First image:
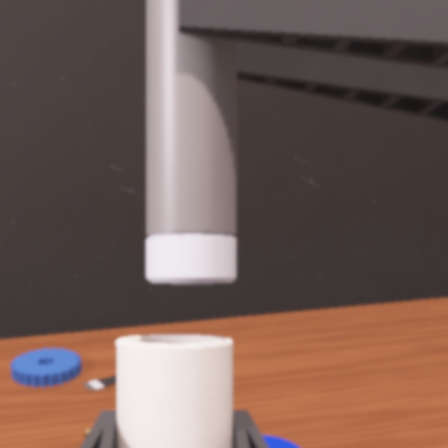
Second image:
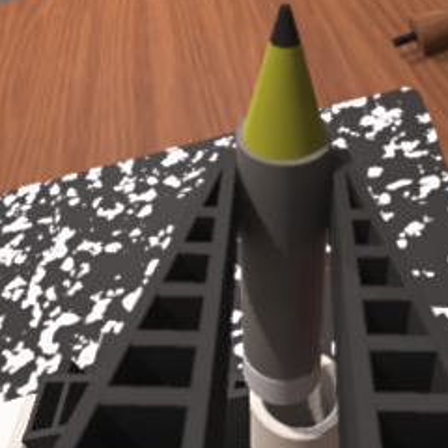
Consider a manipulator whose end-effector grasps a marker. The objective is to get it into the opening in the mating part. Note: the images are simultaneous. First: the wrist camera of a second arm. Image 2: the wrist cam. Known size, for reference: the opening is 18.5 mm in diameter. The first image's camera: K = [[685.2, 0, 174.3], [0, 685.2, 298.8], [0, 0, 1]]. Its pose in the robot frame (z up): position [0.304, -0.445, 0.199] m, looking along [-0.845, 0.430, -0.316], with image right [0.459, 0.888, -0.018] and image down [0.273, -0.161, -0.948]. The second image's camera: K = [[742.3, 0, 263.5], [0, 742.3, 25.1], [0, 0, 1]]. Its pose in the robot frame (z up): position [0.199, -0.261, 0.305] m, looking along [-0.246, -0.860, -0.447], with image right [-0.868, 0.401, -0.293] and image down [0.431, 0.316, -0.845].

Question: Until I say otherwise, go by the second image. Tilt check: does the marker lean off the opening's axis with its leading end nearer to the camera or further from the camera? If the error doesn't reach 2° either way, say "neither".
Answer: neither

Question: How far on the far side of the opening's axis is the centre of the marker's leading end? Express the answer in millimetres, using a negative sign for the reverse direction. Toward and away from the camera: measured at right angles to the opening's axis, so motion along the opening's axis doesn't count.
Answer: -3.4

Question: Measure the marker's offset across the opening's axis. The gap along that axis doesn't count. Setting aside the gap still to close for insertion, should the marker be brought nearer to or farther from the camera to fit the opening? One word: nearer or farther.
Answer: farther

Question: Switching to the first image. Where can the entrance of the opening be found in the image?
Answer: (174, 339)

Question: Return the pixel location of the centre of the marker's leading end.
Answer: (191, 282)

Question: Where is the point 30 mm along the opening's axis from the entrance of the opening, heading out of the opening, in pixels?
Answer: (174, 195)

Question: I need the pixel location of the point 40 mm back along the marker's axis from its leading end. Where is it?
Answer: (191, 82)

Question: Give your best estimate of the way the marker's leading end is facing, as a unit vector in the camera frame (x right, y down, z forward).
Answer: [0.00, 1.00, 0.03]

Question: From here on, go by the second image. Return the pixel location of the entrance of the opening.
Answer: (299, 390)

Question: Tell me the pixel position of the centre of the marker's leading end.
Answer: (282, 371)

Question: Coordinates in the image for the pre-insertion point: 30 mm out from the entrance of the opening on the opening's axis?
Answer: (301, 306)

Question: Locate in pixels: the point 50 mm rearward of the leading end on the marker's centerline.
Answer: (283, 211)

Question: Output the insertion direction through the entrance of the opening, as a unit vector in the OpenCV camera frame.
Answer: [0.01, 0.87, 0.49]

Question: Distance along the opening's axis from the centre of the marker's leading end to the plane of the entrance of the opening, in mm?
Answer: 11.9 mm

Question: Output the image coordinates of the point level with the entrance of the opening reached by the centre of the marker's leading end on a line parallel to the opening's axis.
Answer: (281, 402)

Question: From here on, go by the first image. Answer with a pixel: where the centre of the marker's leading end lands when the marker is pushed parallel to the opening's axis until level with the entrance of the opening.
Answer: (191, 341)
